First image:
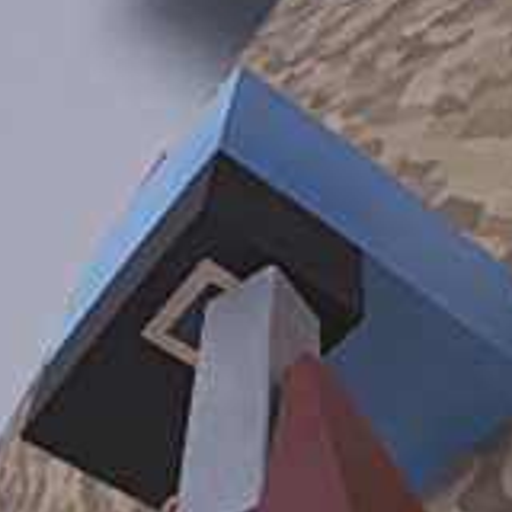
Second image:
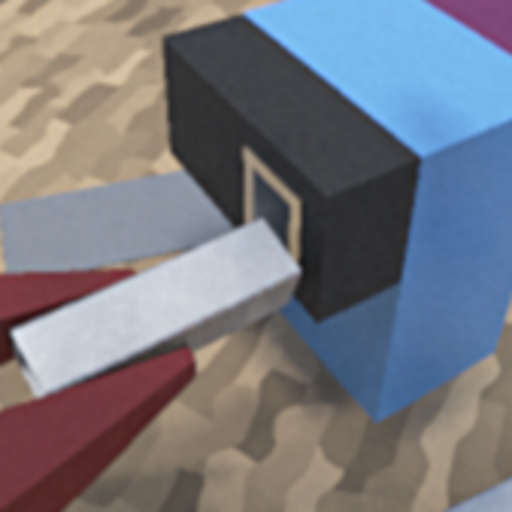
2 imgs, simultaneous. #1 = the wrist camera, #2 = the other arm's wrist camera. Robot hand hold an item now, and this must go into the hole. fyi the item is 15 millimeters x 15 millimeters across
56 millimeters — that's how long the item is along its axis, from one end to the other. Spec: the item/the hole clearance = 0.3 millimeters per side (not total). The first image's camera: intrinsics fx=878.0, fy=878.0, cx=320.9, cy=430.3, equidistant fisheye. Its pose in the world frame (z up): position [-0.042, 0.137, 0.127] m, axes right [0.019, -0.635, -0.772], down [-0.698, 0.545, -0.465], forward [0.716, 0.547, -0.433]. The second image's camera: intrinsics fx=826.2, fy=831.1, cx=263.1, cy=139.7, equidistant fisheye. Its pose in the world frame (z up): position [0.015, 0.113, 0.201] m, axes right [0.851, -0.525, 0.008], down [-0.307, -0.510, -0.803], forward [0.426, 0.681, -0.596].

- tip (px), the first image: (263, 314)
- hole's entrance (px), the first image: (220, 328)
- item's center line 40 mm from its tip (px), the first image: (254, 472)
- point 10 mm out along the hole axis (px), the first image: (214, 361)
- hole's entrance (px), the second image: (270, 212)
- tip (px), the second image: (273, 262)
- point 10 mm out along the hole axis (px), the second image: (231, 228)
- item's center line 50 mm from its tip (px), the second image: (58, 365)
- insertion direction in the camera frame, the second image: [0.85, -0.31, 0.43]
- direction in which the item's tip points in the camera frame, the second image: [0.82, -0.34, 0.47]
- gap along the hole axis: 6.9 mm
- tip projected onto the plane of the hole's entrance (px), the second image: (300, 250)
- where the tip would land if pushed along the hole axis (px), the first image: (265, 291)
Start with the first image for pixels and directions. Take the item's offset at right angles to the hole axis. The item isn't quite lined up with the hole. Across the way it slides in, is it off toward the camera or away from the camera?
toward
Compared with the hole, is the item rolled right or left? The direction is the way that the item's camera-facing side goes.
right
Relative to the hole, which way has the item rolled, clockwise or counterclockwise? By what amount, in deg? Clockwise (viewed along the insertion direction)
clockwise, 17 degrees
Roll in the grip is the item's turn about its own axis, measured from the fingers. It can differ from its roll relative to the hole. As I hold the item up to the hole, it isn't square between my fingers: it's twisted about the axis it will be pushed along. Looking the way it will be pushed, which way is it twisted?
Clockwise
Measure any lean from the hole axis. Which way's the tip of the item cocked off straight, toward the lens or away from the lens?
Away
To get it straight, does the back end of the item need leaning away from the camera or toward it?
Away from the camera
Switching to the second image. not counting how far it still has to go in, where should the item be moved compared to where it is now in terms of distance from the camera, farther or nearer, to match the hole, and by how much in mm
farther, 7.0 mm
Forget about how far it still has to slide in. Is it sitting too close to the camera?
Yes
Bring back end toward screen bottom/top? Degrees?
Toward screen top, 3°
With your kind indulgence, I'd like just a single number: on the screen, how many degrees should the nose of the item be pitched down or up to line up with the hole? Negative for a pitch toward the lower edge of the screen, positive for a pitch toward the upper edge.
-3°
